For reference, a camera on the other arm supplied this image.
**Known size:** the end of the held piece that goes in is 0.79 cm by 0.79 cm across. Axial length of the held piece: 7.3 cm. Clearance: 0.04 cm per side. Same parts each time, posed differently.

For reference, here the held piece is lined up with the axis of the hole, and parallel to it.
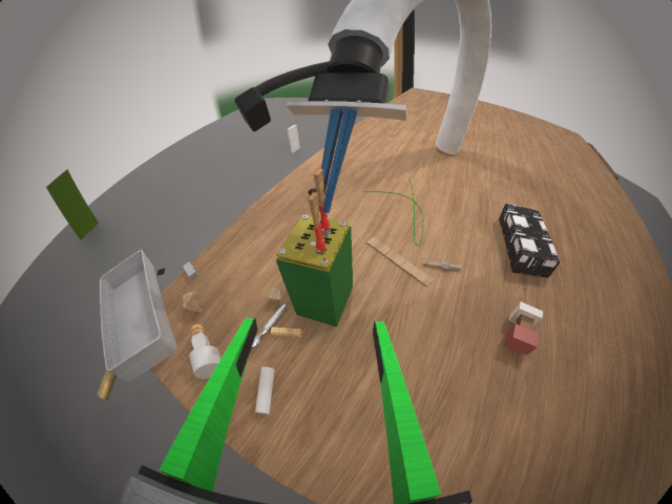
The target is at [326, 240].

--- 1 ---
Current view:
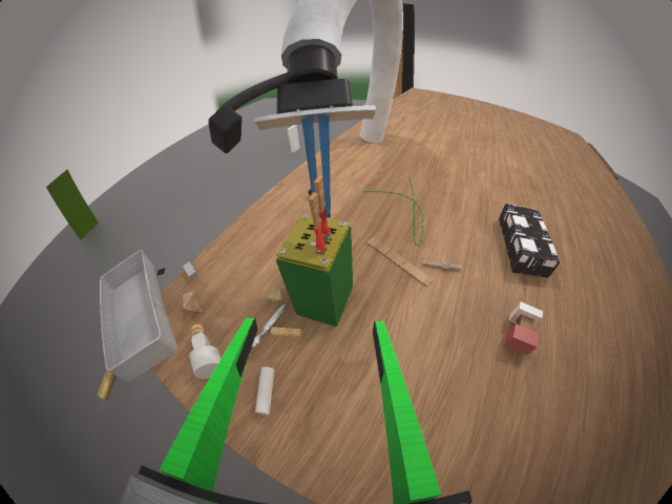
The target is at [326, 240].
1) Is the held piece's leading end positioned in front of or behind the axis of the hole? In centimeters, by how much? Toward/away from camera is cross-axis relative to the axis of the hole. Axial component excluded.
Behind, 0.01 cm
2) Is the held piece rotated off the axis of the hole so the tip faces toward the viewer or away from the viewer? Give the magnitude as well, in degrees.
Toward, 0.1°
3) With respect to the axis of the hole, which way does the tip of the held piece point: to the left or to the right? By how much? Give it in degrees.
Right, 0.3°

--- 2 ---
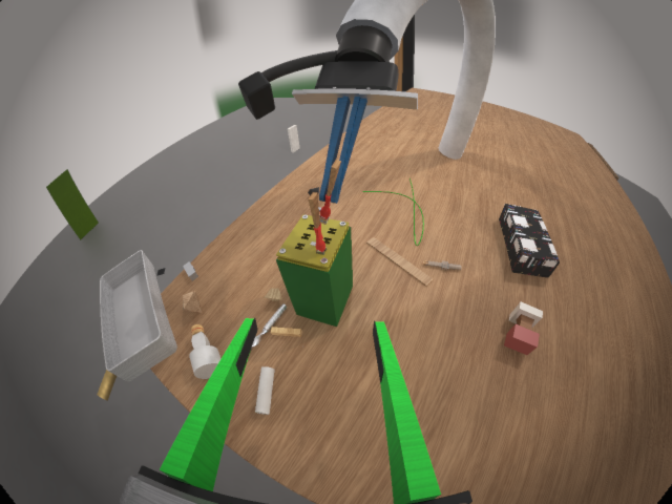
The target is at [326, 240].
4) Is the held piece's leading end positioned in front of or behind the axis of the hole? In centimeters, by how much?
In front, 0.18 cm
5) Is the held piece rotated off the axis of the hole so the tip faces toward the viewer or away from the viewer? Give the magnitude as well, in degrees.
Away, 15.0°
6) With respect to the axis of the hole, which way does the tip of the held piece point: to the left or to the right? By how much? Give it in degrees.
Left, 11.9°

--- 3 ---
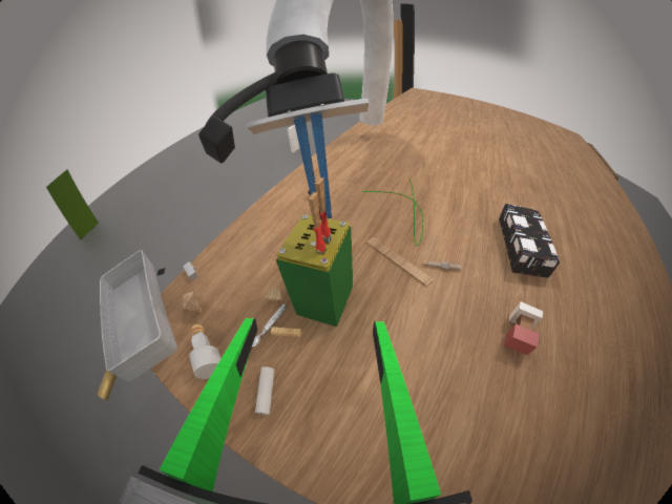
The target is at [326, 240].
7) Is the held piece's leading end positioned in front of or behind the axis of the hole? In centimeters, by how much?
In front, 0.01 cm
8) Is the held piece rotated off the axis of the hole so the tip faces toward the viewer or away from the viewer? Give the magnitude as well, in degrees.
Toward, 0.1°
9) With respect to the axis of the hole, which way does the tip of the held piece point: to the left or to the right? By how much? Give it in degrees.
0.0°

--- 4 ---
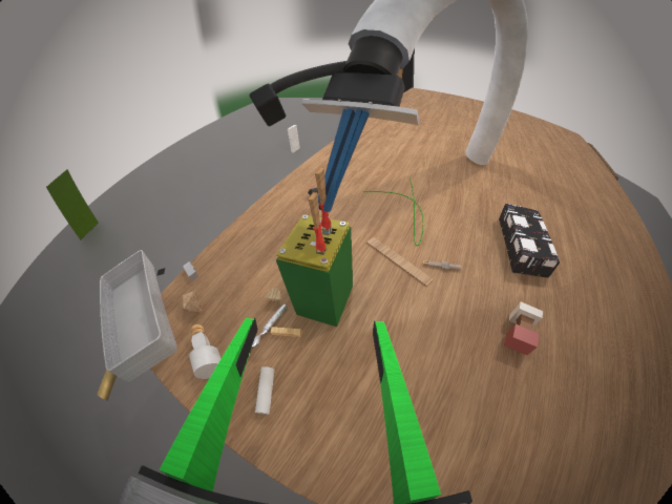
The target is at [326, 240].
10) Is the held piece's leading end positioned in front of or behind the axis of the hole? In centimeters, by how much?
Behind, 0.27 cm
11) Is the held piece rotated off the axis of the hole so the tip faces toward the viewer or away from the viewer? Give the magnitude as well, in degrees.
0.0°
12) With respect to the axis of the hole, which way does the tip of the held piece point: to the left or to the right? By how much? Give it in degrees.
0.0°

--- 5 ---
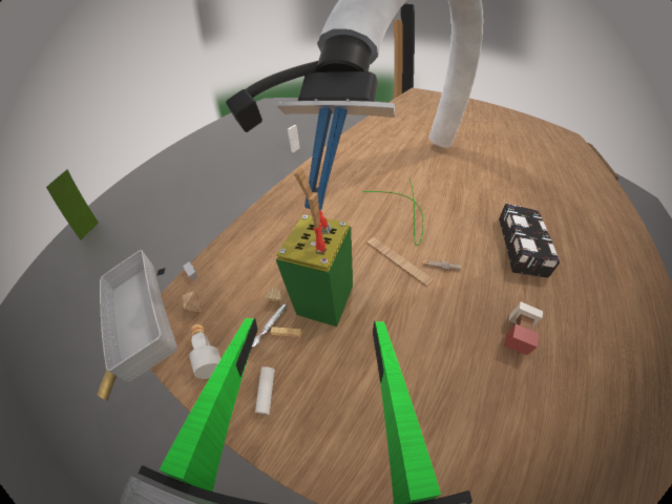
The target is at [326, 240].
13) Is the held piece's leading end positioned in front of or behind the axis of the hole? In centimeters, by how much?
Behind, 0.37 cm
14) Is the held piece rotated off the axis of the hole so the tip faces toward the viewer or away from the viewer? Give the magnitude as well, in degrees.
Toward, 6.7°
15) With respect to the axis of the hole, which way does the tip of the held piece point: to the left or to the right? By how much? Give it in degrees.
Right, 15.0°

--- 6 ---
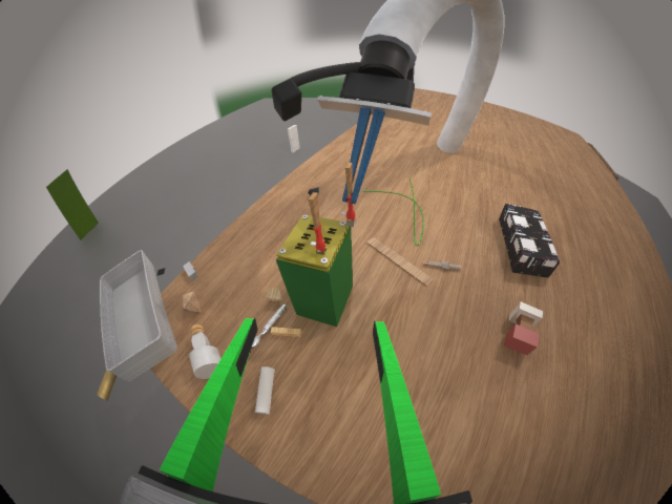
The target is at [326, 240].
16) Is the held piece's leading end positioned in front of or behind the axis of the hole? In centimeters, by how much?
Behind, 1.96 cm
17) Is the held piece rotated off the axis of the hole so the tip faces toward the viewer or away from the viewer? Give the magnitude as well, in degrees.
0.0°
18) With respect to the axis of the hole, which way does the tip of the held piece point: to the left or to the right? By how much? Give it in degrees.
0.0°

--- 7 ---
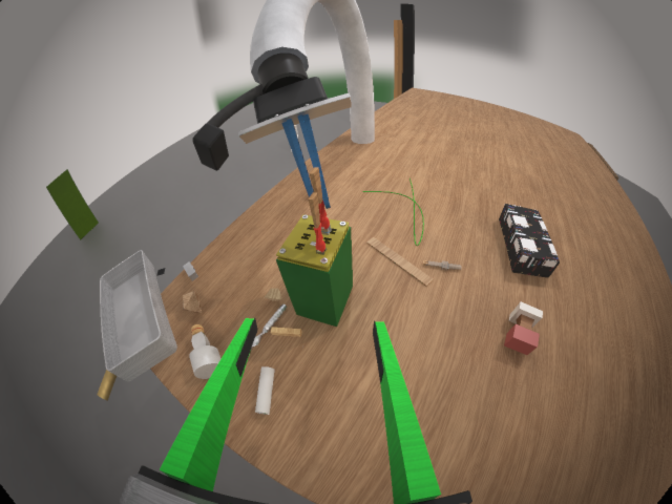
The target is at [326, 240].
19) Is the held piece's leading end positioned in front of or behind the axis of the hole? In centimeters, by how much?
Behind, 0.16 cm
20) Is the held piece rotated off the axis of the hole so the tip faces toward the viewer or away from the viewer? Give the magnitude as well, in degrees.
Away, 0.3°
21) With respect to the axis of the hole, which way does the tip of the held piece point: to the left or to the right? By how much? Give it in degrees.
Right, 3.2°
